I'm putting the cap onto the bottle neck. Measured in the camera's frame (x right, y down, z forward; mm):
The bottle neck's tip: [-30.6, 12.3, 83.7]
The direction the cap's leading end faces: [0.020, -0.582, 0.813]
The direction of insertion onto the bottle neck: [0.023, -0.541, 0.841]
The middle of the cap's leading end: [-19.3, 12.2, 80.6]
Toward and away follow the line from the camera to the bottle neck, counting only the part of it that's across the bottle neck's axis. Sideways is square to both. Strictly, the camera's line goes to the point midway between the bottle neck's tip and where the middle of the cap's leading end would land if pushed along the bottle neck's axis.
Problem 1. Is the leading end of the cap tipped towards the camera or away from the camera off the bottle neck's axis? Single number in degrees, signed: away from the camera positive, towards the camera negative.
-2
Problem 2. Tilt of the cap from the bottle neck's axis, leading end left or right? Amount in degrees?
1° left
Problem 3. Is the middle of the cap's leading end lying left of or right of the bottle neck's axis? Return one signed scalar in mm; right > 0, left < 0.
9.5
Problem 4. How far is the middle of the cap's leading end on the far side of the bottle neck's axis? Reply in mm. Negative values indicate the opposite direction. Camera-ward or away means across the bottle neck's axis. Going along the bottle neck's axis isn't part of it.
-6.5
